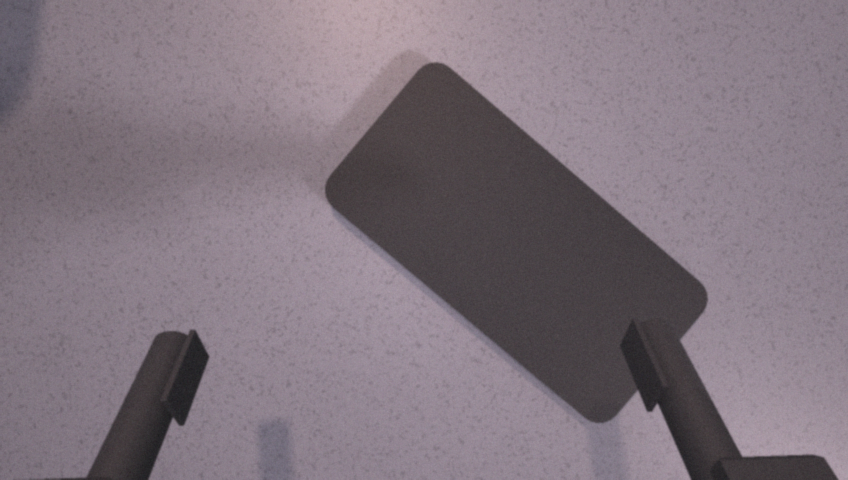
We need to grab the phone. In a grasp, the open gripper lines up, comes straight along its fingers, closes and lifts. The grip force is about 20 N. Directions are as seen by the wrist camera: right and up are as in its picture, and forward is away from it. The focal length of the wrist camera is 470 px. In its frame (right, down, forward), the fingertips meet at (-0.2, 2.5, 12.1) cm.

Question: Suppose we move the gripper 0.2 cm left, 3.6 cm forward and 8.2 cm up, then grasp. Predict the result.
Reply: The fingers miss it, and close on air.

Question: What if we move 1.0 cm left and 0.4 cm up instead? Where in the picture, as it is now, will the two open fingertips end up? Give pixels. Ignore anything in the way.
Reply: (164, 328) and (587, 317)

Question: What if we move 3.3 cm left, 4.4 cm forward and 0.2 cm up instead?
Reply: (168, 308) and (479, 301)
